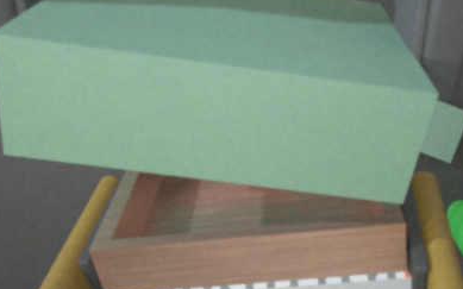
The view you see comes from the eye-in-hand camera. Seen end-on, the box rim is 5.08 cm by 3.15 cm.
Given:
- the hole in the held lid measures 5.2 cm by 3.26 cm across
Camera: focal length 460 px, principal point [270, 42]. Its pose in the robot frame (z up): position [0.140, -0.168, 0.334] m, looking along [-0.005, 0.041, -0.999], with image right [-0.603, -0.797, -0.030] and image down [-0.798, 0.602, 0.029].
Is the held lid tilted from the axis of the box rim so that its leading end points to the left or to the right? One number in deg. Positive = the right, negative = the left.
-15
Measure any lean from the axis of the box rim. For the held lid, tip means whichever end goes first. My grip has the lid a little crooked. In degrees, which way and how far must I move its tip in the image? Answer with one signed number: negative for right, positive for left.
-15°
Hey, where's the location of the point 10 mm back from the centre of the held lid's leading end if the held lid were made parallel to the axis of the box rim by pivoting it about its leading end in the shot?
[211, 61]
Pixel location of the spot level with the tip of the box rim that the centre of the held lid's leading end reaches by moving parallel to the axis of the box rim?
[233, 175]
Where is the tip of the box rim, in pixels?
[249, 172]
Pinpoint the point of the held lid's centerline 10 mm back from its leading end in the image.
[227, 61]
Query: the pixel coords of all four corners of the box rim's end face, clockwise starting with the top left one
[141, 137], [368, 114], [405, 223], [88, 250]
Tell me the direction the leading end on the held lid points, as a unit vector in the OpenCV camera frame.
[-0.14, 0.91, 0.39]
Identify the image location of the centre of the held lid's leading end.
[221, 111]
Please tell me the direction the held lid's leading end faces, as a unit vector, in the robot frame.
[-0.64, 0.68, -0.36]
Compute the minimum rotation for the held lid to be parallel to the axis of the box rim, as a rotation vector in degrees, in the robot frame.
[-5, 3, 14]
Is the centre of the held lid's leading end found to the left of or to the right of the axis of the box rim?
left
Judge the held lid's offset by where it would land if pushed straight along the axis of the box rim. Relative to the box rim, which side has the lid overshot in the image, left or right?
Left
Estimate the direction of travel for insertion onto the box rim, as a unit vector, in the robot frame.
[-0.81, 0.46, -0.37]
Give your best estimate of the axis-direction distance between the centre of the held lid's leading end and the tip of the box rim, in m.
0.014
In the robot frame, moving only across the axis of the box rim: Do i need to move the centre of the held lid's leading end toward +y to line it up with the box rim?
no
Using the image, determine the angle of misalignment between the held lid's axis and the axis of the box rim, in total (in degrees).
15
